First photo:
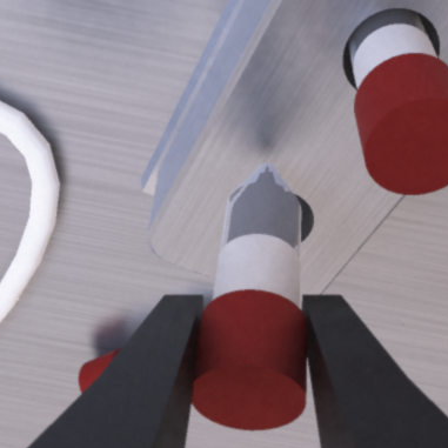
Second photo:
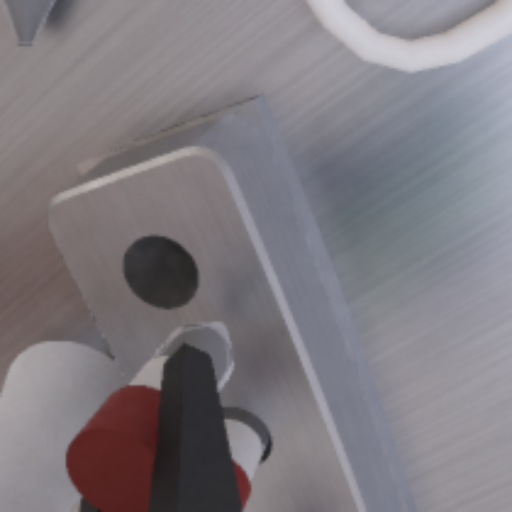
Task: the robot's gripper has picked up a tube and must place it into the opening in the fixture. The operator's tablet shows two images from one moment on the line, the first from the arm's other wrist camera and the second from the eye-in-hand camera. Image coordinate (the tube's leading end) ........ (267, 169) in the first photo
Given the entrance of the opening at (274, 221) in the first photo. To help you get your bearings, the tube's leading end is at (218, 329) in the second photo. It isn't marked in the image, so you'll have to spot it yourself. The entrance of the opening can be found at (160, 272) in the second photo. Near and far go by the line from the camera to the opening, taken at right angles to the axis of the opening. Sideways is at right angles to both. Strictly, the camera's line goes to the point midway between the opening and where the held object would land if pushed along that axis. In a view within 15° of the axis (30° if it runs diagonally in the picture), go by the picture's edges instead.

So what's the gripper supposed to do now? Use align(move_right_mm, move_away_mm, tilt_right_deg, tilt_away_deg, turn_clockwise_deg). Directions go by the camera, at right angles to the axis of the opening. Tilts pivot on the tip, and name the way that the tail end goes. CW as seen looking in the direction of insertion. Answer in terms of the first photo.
align(1.1, 15.7, 4, -2, 0)
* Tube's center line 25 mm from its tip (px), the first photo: (259, 265)
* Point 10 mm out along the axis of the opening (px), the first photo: (276, 254)
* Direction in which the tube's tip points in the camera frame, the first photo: [0.08, -0.73, 0.68]
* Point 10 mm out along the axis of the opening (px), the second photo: (141, 295)
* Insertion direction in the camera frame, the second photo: [0.38, -0.57, 0.73]
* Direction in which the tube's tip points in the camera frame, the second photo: [0.37, -0.51, 0.78]
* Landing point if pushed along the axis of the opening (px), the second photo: (225, 320)
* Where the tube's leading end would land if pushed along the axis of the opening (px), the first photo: (266, 157)
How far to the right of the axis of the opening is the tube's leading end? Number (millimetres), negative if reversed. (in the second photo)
15.8
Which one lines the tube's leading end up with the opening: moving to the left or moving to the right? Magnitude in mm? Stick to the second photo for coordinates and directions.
15.8 mm left
